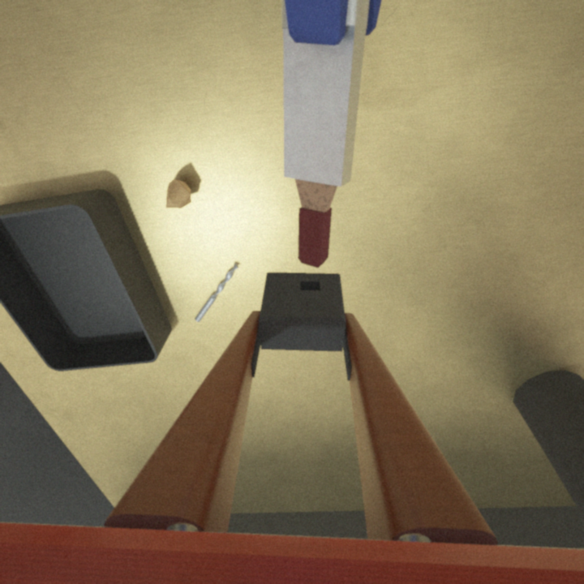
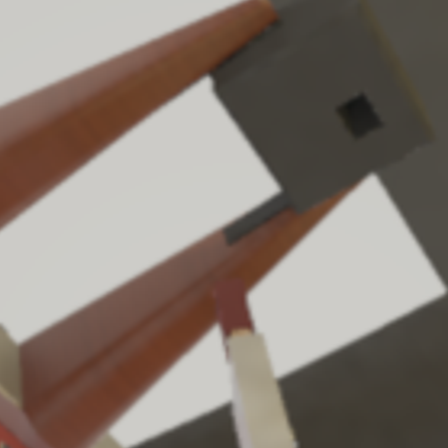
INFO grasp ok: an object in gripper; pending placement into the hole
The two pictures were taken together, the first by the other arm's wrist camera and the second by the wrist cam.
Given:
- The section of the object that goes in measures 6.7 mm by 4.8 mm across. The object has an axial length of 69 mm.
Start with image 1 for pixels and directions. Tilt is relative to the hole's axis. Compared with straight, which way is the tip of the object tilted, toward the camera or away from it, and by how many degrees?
Toward the camera, 5°
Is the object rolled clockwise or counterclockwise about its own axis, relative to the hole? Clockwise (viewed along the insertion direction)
clockwise
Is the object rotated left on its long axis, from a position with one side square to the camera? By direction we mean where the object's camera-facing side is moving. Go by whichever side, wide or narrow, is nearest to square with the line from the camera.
yes
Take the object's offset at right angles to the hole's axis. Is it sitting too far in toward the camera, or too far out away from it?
Too far in toward the camera
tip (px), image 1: [312, 263]
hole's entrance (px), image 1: [310, 285]
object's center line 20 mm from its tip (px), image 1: [316, 188]
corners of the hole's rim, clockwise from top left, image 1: [300, 280], [319, 281], [320, 290], [300, 289]
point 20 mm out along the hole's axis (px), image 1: [311, 240]
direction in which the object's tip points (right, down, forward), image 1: [-0.01, 0.83, 0.55]
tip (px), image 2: [228, 292]
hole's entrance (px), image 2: [359, 117]
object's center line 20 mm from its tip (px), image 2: [245, 365]
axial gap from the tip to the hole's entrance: 30.1 mm
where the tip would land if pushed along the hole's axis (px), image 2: [219, 195]
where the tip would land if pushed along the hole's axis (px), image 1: [309, 340]
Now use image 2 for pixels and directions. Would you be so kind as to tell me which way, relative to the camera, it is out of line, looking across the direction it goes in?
Away from the camera
